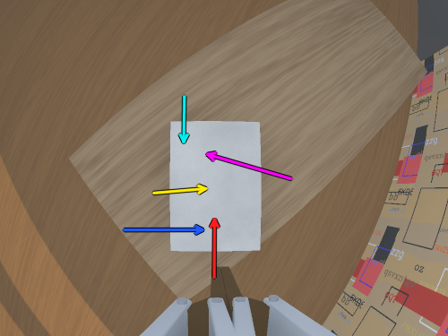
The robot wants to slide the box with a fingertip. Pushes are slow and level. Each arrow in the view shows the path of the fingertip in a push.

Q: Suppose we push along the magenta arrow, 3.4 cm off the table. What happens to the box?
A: It slides, and turns counterclockwise by about 30° (seen from above).

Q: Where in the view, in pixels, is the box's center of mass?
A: [214, 186]

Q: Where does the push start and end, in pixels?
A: From [291, 178] to [207, 154]
